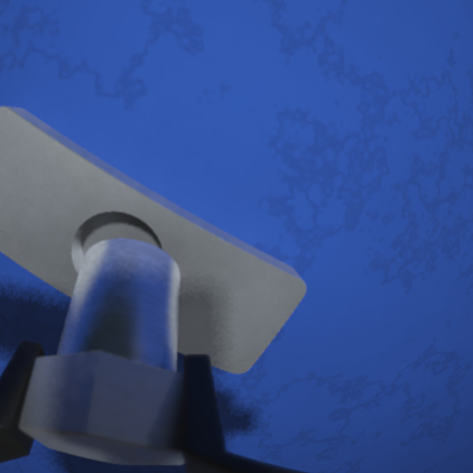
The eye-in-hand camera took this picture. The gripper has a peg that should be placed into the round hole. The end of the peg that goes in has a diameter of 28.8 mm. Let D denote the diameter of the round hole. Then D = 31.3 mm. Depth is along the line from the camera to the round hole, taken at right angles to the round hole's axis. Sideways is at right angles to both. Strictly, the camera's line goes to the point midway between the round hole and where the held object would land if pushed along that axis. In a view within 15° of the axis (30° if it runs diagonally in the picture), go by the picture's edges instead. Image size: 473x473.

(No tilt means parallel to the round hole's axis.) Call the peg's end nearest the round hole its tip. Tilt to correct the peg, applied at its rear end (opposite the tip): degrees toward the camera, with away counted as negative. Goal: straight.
27°

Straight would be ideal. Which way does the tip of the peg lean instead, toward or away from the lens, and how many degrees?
Toward the lens, 27°

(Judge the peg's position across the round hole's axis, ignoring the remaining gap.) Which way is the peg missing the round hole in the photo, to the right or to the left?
It's missing it to the right.

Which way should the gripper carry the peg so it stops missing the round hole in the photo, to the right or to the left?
It should carry it to the left.

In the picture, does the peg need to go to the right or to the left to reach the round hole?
It needs to go to the left.

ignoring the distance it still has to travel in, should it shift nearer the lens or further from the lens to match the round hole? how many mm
further from the lens, 3 mm

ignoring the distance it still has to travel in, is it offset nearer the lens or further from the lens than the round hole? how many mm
nearer the lens, 3 mm
